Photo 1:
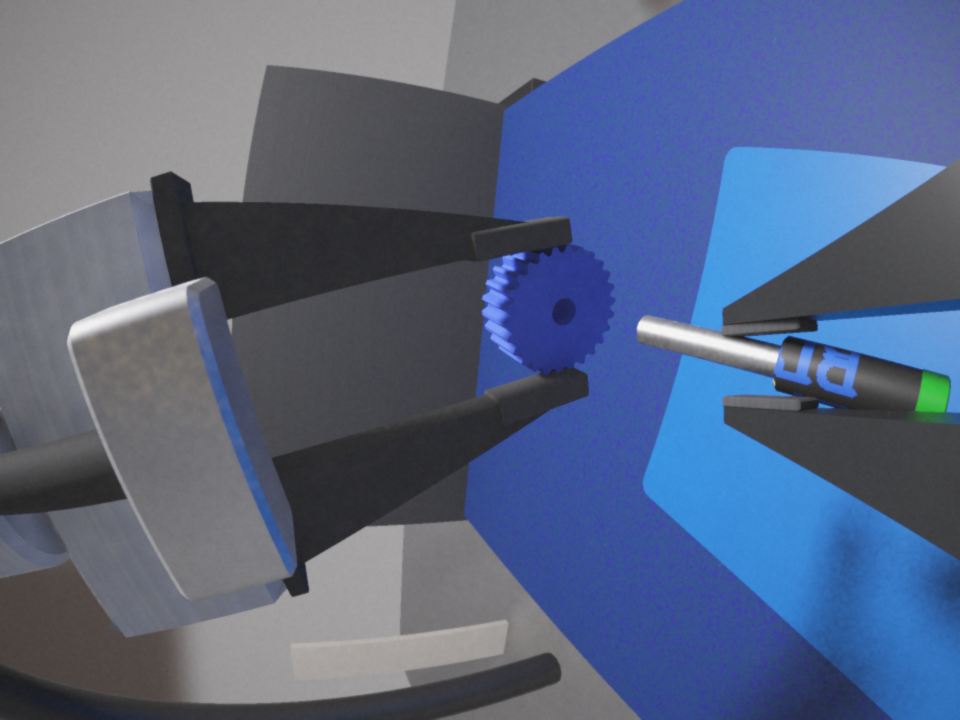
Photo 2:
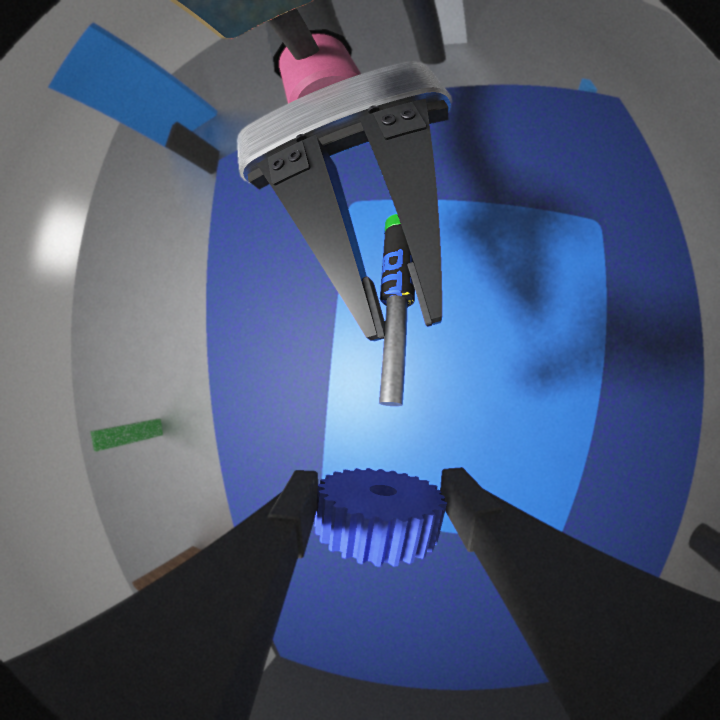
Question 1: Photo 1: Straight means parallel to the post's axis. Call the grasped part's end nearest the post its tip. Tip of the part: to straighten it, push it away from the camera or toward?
Away

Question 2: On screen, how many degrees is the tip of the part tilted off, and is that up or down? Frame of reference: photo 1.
7°, down
